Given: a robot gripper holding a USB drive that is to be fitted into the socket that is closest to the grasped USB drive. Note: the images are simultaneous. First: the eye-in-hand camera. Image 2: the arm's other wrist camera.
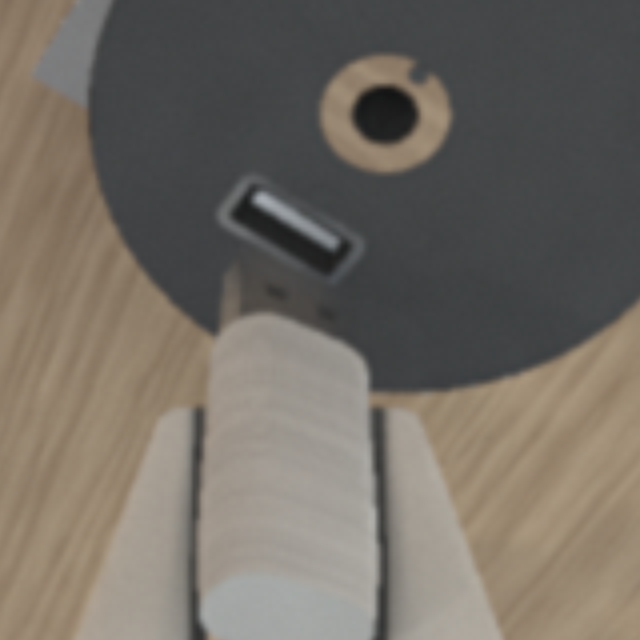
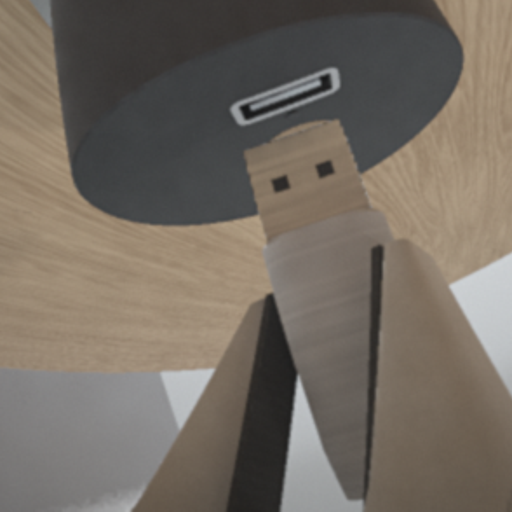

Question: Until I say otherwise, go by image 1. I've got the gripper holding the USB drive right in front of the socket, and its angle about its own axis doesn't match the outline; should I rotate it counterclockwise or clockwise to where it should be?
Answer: Rotate it 6° clockwise.

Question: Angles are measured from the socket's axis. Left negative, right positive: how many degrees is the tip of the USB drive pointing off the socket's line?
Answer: -3°

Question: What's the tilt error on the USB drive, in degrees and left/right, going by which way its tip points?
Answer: 3° left

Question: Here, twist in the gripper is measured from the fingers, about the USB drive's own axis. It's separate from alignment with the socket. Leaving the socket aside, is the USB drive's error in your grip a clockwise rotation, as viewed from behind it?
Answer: Yes

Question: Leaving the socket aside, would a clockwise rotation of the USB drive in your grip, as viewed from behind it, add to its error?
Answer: Yes

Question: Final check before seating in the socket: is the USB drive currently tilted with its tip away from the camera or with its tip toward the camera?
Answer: It is tilted with its tip 4° toward the camera.

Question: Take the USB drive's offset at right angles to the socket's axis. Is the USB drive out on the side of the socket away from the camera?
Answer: Yes
